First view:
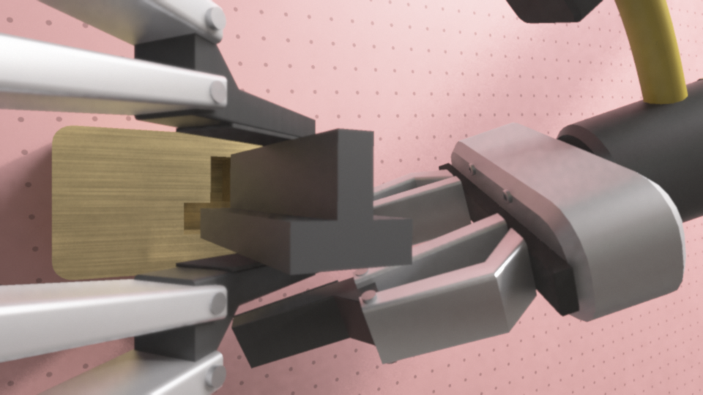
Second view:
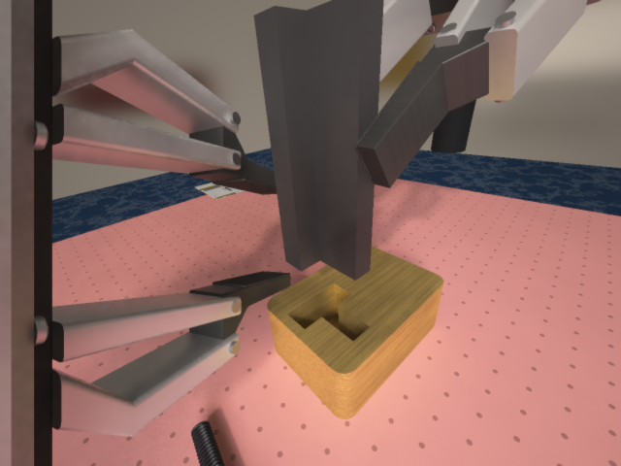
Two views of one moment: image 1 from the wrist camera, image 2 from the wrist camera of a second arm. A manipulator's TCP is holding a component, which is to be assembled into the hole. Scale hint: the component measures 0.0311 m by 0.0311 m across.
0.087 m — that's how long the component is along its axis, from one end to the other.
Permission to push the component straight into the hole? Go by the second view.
Yes. It's lined up and straight, so push it straight in.
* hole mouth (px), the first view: (223, 194)
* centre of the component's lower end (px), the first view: (242, 195)
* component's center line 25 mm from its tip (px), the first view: (263, 196)
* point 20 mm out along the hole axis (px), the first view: (236, 195)
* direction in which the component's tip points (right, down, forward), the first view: [-0.49, -0.01, 0.87]
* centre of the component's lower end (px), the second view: (335, 260)
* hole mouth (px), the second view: (334, 314)
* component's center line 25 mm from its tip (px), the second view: (333, 208)
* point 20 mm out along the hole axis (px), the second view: (334, 282)
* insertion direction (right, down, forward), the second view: [0.06, 0.88, 0.47]
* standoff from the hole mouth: 31.5 mm
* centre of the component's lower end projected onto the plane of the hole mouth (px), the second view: (336, 313)
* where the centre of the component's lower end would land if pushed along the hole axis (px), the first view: (221, 194)
